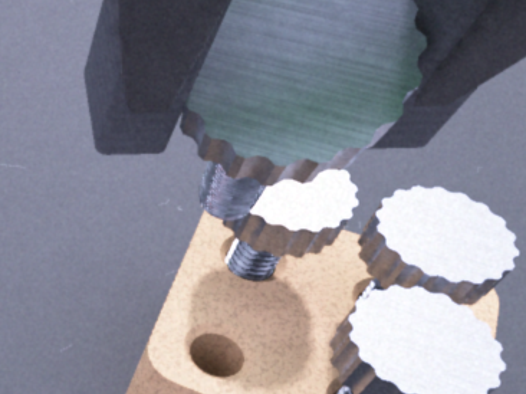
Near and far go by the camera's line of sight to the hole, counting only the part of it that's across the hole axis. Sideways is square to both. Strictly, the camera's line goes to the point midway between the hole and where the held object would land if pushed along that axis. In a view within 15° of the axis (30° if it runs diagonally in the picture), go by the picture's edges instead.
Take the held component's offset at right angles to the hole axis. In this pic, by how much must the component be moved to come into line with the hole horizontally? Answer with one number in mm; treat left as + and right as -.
-13.5 mm
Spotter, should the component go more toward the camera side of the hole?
Yes
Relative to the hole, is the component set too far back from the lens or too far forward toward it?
Too far back from the lens, 6.7 mm.
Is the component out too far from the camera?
Yes
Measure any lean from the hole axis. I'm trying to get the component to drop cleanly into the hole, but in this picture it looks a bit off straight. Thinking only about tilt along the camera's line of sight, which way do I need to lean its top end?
Away from the camera
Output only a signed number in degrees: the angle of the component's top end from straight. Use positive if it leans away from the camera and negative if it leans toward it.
-31.9
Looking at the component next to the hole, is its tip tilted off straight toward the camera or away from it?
Its tip is tilted off away from the camera.
